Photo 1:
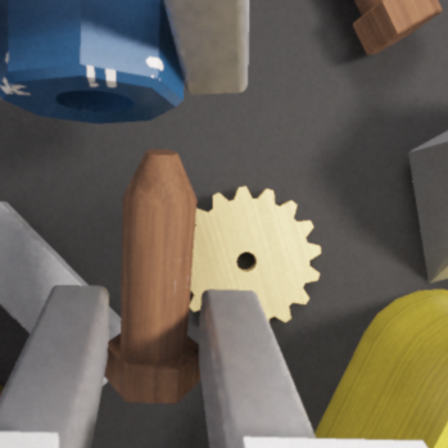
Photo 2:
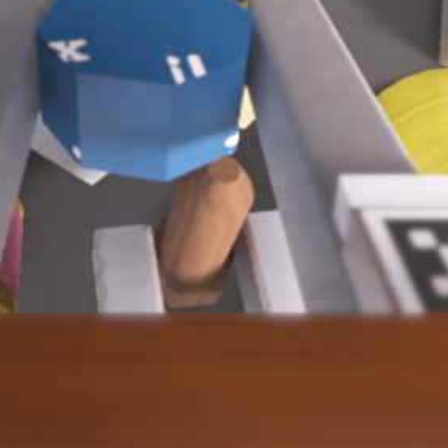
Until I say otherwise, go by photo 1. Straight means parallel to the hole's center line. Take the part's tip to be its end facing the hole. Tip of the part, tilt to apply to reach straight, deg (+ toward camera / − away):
-21°
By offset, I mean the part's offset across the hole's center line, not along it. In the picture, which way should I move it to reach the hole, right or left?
left
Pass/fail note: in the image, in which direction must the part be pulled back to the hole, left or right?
Left
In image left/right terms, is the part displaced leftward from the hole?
No
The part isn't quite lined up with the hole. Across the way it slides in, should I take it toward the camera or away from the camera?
away
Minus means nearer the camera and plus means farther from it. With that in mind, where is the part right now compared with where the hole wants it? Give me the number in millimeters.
-5 mm
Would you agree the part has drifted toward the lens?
Yes
